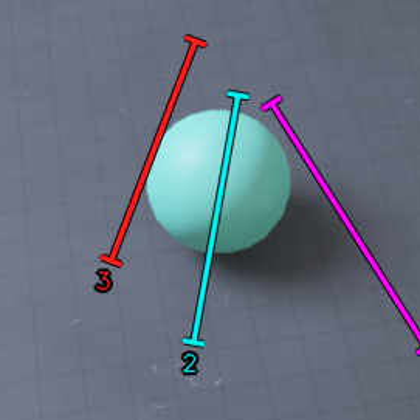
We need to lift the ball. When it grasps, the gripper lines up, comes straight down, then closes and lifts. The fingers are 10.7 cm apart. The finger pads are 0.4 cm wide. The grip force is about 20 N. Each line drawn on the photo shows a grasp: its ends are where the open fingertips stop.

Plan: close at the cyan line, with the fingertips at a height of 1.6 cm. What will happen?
It's held firmly, and lifts cleanly.
